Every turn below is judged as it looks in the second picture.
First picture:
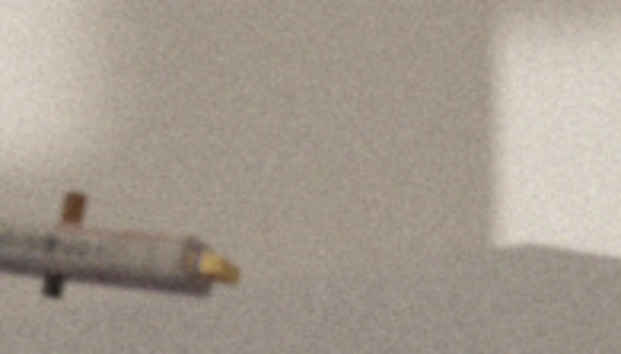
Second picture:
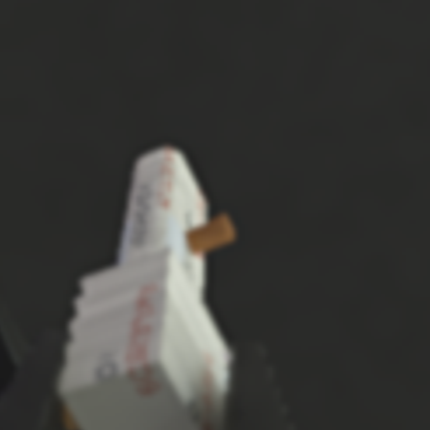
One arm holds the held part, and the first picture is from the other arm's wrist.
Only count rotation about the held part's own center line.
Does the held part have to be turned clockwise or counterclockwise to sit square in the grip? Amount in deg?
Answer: Clockwise, 28.6 degrees
